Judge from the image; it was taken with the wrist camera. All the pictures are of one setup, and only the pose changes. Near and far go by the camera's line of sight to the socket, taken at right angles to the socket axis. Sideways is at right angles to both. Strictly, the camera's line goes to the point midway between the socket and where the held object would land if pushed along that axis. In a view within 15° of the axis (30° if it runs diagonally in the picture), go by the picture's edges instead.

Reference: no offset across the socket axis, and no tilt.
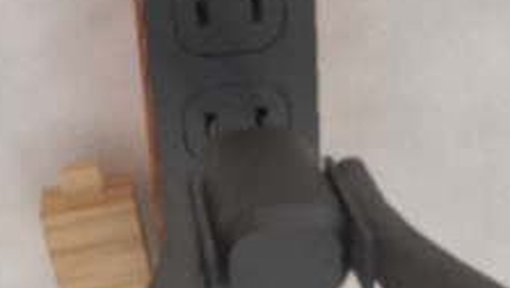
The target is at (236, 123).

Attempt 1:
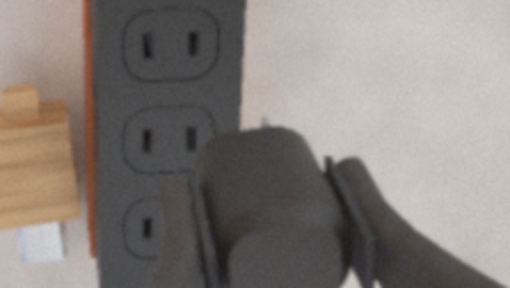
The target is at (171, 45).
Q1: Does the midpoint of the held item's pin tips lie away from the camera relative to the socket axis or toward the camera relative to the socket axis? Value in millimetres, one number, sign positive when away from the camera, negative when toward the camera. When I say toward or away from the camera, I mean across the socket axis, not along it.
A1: +12.9
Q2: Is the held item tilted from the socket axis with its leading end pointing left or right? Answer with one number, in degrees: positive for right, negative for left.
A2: +3
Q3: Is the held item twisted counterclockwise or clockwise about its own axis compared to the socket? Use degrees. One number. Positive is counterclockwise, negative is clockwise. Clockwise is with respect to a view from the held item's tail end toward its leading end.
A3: +7
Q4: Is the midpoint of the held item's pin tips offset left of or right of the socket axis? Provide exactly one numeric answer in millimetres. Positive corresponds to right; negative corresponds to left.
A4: +7.5
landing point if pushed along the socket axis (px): (212, 72)
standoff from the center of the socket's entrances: 35.0 mm

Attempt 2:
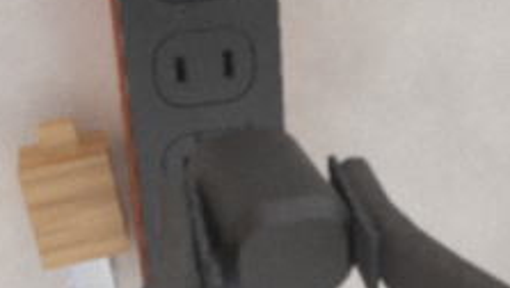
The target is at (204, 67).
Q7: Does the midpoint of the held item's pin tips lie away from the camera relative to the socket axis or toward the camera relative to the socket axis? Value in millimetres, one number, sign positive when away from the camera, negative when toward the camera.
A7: +9.7
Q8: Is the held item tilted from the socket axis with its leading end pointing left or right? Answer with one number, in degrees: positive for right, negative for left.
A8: -4
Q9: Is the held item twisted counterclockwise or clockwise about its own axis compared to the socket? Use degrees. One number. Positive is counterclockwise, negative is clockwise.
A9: 0
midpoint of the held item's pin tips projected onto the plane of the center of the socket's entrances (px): (208, 101)
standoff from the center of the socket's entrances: 21.1 mm

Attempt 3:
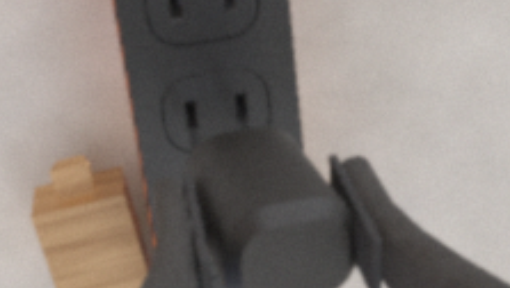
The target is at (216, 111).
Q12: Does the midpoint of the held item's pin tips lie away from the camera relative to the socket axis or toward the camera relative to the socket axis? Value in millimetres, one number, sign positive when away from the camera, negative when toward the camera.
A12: +3.6
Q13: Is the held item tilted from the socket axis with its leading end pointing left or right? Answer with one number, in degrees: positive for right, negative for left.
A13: -8
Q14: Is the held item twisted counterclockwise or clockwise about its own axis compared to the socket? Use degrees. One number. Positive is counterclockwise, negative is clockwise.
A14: -3
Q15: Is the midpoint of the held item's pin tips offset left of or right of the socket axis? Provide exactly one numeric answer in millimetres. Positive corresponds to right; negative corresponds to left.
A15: -1.3
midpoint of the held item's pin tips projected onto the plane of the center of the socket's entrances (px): (215, 125)
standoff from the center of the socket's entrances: 5.2 mm
